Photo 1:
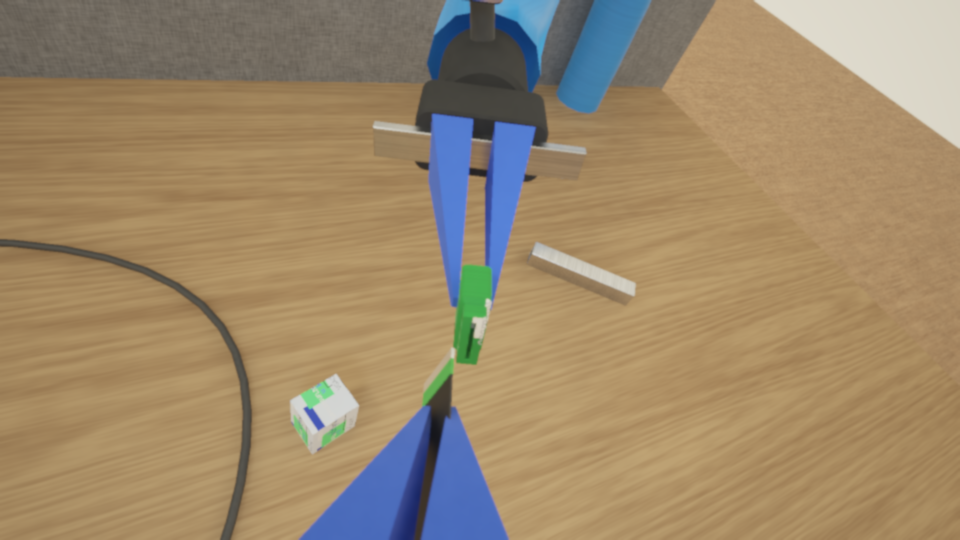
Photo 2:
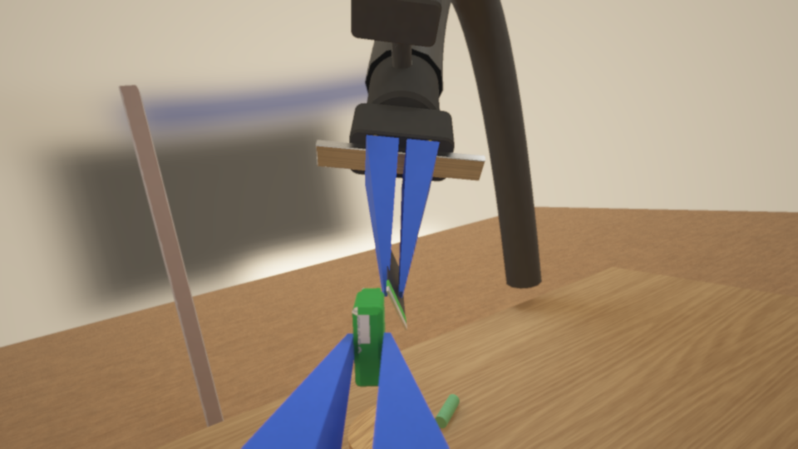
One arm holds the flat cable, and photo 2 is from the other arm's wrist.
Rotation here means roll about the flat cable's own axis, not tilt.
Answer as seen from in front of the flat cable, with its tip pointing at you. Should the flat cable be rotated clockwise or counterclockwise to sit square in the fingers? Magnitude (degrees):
clockwise, 28°
